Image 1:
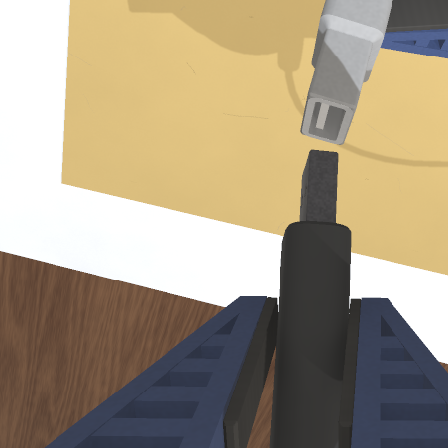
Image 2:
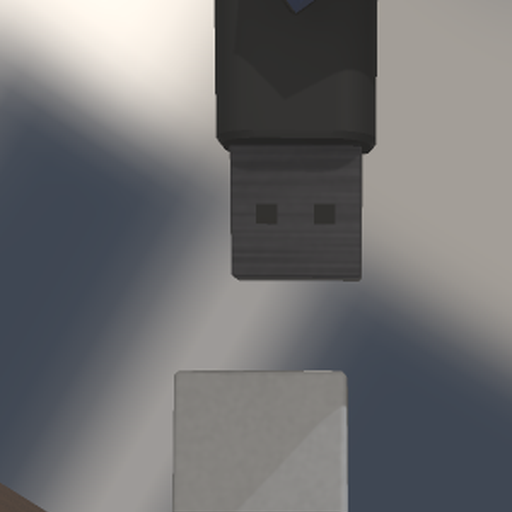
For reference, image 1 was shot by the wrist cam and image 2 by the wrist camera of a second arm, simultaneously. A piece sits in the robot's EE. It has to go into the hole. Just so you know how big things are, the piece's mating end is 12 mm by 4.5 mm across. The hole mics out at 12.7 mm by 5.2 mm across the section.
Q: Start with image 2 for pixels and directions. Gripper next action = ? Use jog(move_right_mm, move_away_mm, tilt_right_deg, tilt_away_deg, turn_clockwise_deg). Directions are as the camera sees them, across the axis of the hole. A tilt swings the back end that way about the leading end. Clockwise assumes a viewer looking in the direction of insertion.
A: jog(-3.1, 1.0, 1, 11, -1)

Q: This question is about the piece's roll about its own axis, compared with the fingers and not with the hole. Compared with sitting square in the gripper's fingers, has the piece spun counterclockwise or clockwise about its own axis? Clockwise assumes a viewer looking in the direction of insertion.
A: Clockwise

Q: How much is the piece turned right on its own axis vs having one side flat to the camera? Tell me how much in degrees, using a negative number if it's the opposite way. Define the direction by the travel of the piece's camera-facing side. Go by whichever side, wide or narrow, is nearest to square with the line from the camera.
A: -4
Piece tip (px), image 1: (319,164)
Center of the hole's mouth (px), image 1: (326,121)
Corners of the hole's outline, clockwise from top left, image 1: (315,100), (346,109), (336,141), (308,133)
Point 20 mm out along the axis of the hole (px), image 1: (297,228)
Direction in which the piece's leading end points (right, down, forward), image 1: [0.01, -0.95, 0.32]
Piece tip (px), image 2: (297,279)
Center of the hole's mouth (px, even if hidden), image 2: (264,378)
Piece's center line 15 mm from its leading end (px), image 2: (297,114)
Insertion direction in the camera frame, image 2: [0.00, 1.00, -0.08]
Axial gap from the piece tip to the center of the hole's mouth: 9.3 mm
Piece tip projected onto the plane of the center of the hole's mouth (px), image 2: (297,377)
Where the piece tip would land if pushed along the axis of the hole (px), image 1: (332,115)

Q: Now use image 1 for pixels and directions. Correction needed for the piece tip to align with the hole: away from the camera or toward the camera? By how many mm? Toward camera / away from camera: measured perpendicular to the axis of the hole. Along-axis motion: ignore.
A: 3.2 mm away

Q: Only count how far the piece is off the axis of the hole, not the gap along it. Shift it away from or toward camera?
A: Away
